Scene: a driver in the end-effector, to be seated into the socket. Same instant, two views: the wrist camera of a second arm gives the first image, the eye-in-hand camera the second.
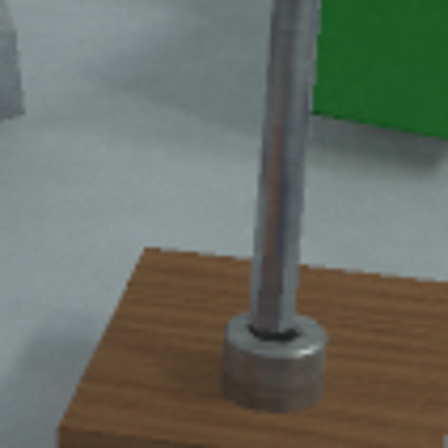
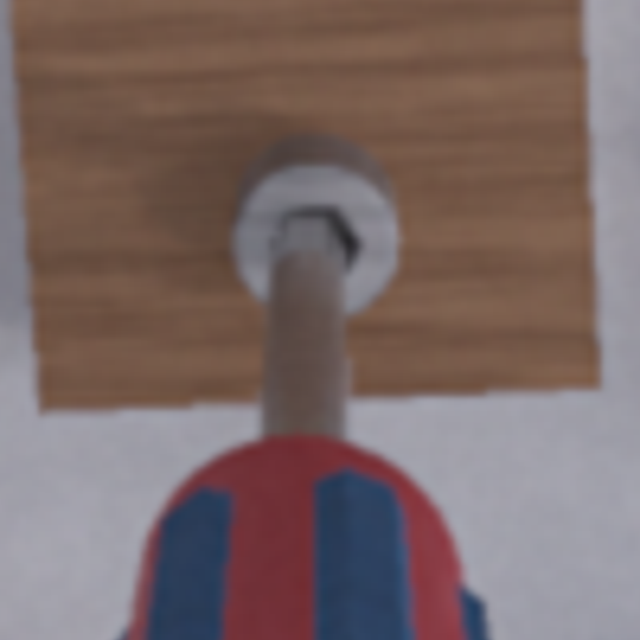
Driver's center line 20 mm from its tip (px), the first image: (282, 171)
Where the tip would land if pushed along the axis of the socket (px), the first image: (270, 329)
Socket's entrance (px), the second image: (315, 246)
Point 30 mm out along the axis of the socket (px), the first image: (293, 100)
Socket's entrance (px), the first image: (275, 330)
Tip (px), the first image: (270, 327)
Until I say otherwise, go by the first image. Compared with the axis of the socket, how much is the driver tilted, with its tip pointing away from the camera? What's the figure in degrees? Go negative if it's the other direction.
-5
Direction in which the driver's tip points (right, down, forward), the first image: [-0.08, 0.97, 0.23]
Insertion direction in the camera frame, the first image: [-0.07, 0.95, 0.32]
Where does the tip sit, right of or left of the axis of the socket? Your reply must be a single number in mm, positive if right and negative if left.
-1
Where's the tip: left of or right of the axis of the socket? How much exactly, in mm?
1 mm left
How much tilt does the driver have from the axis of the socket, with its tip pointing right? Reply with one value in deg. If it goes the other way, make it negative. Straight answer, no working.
0
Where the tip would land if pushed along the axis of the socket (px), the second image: (306, 246)
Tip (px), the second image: (306, 248)
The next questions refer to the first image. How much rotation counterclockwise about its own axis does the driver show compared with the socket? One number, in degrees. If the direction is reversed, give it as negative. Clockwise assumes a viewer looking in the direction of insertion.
-2
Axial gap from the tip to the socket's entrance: 0 mm
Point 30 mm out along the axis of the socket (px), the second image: (319, 408)
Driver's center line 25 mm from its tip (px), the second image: (305, 350)
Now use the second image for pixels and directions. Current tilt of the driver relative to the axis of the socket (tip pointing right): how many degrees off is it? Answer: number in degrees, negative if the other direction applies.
0
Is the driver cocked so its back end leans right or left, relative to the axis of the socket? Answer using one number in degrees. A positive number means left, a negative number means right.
0
